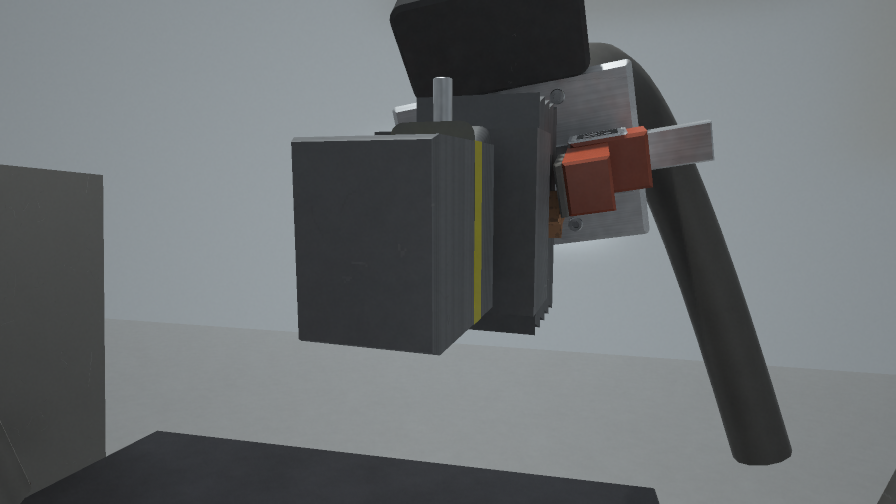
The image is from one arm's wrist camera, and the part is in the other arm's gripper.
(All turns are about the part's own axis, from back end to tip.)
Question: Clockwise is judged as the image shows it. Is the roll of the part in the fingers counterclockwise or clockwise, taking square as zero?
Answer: clockwise
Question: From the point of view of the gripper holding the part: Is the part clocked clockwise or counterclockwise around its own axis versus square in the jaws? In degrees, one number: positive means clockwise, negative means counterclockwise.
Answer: -9
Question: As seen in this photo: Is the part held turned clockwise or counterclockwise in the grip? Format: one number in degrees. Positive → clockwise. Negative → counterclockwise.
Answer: 9
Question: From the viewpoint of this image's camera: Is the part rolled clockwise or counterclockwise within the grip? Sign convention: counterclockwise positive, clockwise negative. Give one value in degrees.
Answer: -9
